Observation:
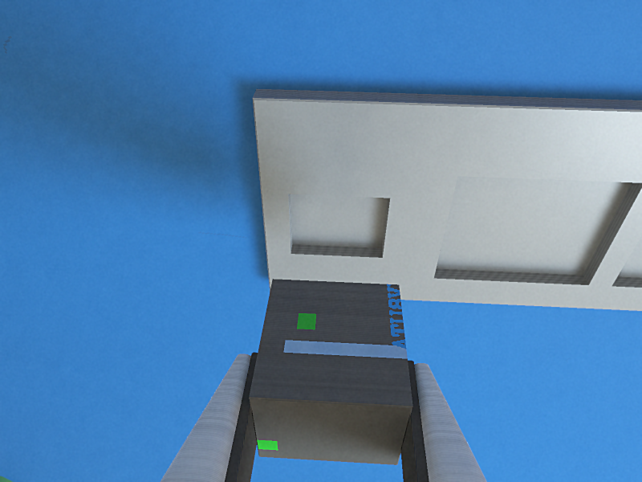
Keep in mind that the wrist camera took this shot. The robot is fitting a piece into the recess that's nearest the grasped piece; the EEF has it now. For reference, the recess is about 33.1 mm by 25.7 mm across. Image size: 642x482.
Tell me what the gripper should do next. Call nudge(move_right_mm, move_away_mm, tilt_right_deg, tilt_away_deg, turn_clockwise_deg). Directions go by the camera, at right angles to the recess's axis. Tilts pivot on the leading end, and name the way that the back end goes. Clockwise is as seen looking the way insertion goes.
nudge(0.0, 0.2, 0, 0, 0)
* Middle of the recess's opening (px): (337, 227)
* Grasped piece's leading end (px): (334, 313)
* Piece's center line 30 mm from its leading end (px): (329, 415)
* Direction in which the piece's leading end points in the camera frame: [0.05, -0.63, 0.77]
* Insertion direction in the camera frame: [0.05, -0.63, 0.77]
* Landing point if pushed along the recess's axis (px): (337, 227)
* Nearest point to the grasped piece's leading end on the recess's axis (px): (334, 314)
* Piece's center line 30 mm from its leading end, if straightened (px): (329, 415)
